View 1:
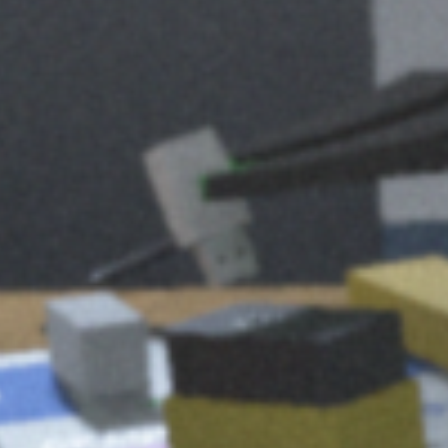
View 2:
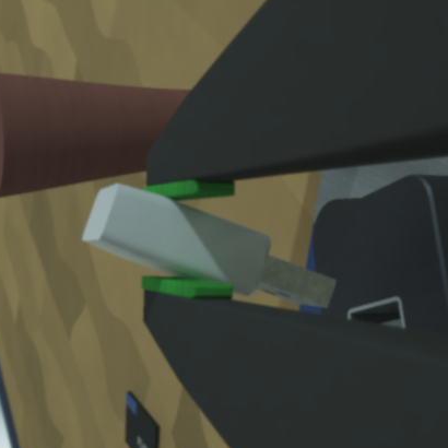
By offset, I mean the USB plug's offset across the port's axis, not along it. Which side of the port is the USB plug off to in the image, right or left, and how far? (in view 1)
Left, 3.7 mm
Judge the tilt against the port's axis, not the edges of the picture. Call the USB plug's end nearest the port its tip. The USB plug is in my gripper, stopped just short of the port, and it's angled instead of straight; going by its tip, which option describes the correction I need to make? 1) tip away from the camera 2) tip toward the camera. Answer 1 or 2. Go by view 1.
1
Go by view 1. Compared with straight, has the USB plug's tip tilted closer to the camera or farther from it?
Closer to the camera.
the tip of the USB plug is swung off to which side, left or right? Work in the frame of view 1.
right
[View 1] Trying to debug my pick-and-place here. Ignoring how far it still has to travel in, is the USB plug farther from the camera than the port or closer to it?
Farther
